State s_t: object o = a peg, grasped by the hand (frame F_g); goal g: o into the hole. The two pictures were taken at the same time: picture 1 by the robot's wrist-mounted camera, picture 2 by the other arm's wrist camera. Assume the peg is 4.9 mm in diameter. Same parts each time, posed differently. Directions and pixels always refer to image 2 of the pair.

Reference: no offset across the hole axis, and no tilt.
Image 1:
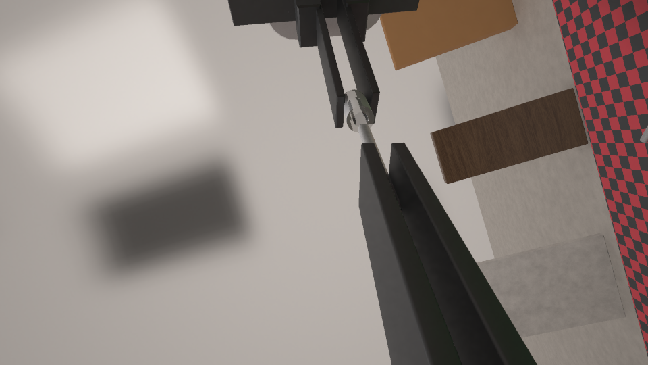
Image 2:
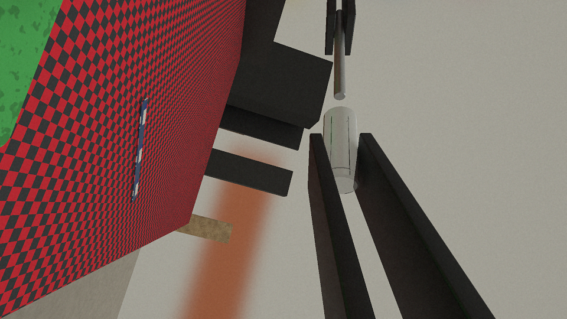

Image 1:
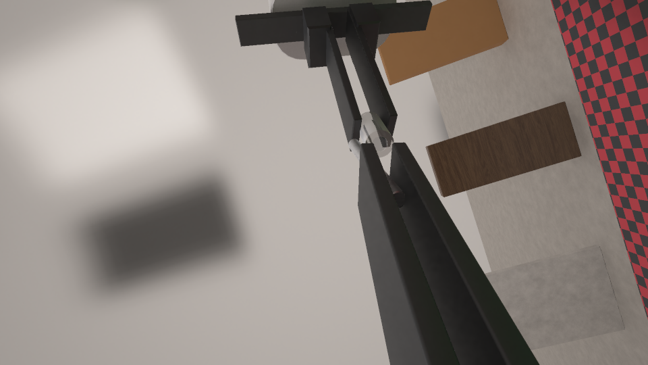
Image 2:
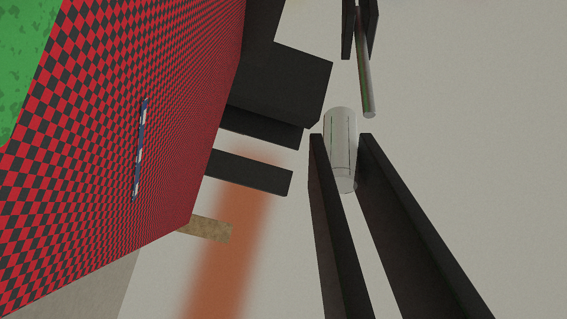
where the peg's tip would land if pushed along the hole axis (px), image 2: (369, 117)

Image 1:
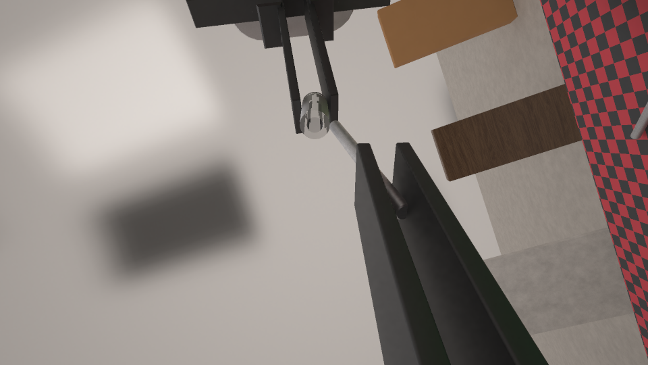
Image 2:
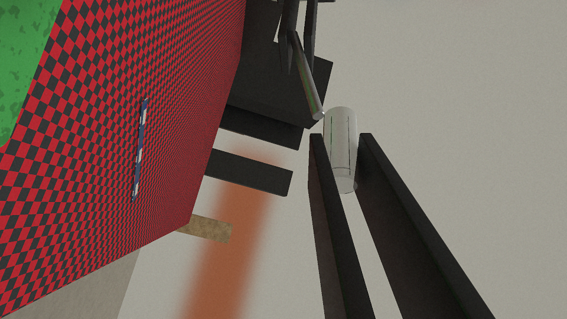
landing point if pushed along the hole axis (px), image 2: (318, 117)

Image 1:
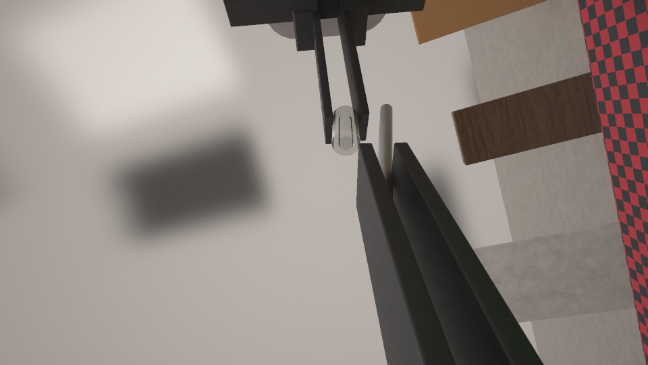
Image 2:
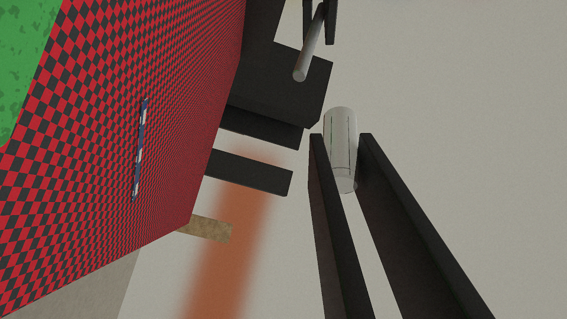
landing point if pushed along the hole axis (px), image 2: (298, 82)

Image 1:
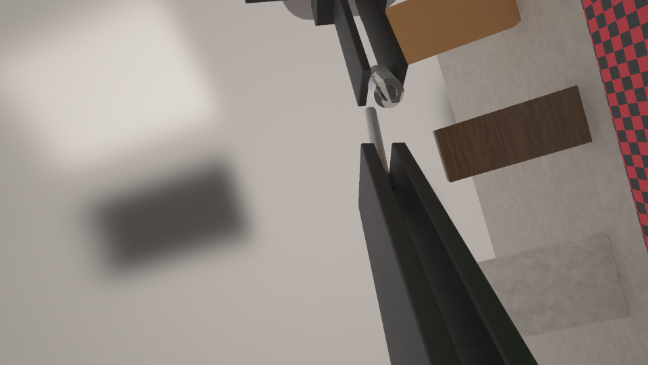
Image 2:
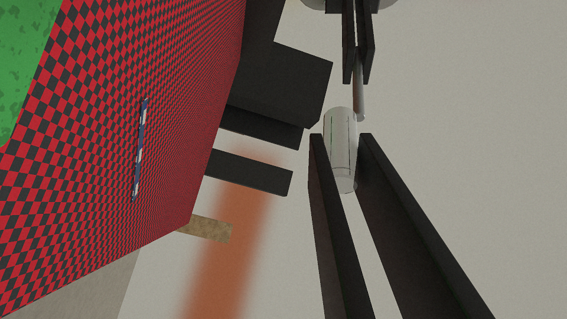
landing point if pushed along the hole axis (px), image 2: (359, 128)
